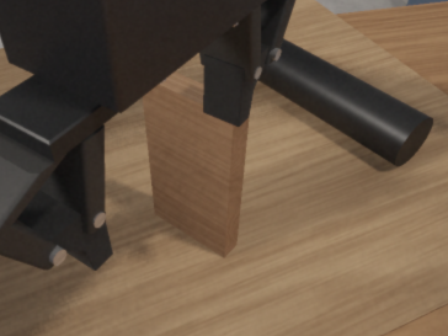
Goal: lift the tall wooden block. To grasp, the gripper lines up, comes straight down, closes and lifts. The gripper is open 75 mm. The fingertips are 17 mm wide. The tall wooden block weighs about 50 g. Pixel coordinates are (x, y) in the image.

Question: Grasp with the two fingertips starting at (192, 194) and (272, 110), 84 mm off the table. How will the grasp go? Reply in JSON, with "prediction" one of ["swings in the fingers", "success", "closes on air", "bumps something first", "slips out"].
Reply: {"prediction": "success"}
